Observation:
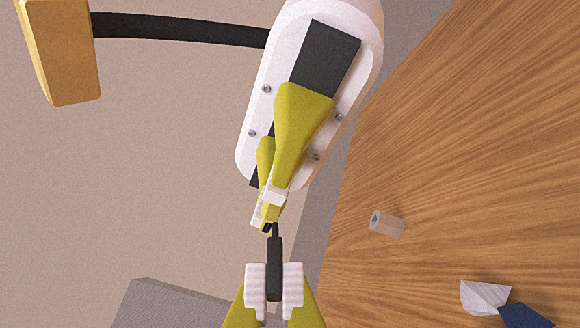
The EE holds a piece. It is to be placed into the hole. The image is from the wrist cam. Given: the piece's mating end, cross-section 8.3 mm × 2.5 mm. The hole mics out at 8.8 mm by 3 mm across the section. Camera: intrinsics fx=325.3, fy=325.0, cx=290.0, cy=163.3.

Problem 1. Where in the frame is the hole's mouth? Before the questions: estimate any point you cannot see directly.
(267, 227)

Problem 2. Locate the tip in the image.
(275, 226)

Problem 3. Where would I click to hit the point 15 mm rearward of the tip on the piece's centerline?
(275, 262)

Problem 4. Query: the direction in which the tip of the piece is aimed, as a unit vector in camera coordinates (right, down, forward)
[-0.02, -0.77, 0.64]

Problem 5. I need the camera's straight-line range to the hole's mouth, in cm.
14.1 cm

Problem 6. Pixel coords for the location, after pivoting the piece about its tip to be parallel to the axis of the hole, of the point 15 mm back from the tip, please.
(266, 260)

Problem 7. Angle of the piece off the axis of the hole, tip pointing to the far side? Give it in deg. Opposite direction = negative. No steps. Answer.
-2

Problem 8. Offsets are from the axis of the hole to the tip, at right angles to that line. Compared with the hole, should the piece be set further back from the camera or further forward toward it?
Further back

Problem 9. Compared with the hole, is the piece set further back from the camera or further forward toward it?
Further forward

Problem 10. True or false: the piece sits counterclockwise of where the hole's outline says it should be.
True.

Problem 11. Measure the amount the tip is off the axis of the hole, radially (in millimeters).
6
